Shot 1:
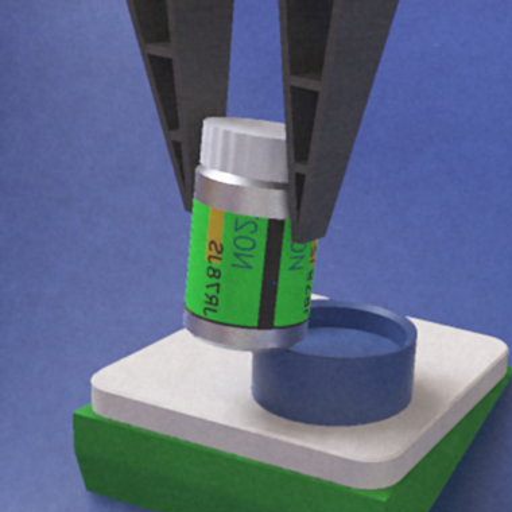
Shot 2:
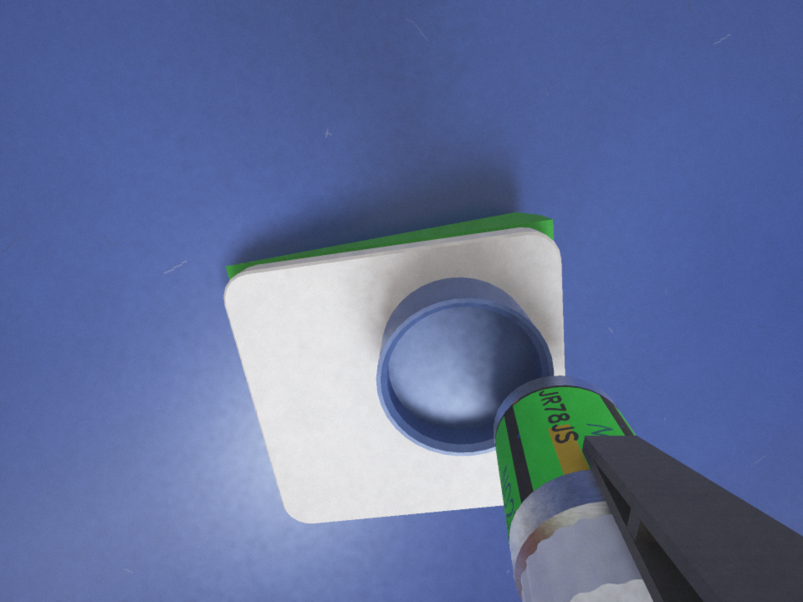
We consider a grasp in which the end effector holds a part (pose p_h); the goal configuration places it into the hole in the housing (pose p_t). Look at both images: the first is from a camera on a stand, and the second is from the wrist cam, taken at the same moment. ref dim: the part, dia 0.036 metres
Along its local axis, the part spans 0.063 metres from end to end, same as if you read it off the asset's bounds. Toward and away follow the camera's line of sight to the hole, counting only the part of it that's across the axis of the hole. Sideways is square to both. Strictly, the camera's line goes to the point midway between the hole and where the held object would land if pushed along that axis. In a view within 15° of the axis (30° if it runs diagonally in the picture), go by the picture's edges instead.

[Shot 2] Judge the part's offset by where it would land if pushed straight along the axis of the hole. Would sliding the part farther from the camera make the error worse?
Yes

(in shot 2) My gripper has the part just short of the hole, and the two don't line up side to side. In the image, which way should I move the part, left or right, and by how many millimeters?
Left, 19.6 mm

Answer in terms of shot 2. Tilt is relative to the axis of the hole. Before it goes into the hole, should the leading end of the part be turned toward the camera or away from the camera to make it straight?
toward

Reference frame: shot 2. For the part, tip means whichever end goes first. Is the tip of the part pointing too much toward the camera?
No

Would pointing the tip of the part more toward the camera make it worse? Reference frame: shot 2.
No

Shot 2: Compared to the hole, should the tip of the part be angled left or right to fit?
Left.

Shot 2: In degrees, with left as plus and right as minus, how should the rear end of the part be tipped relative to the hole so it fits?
-5°
